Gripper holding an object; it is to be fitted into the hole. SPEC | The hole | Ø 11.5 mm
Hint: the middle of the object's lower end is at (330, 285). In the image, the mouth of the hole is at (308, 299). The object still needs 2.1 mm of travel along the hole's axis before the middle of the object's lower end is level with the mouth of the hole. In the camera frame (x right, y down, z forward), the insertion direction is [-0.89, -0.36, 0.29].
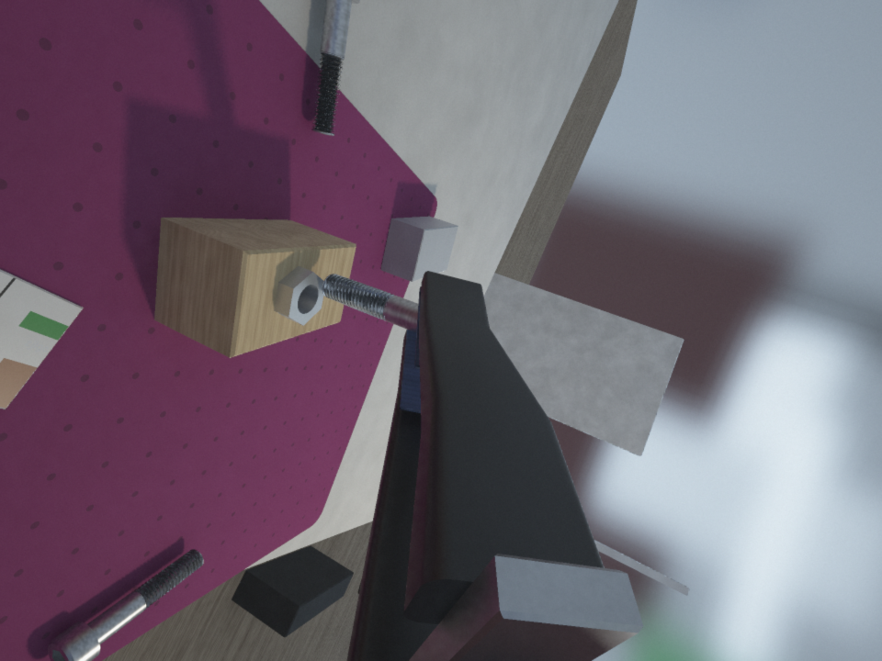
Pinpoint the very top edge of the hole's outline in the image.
(314, 284)
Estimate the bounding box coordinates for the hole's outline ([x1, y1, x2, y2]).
[297, 284, 318, 313]
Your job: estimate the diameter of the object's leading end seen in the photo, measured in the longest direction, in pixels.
25
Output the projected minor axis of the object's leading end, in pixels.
17
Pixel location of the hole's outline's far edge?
(316, 302)
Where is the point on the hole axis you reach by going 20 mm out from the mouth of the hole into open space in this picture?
(353, 318)
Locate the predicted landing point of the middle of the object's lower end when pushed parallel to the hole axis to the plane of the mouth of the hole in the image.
(326, 283)
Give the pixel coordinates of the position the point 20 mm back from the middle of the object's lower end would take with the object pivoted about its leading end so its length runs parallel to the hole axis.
(374, 303)
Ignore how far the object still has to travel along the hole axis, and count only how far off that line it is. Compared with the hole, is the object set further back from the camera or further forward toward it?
Further back
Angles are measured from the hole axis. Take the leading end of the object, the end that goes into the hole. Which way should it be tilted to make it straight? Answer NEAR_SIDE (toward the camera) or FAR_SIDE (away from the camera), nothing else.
NEAR_SIDE
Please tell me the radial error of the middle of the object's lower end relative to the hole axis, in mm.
11
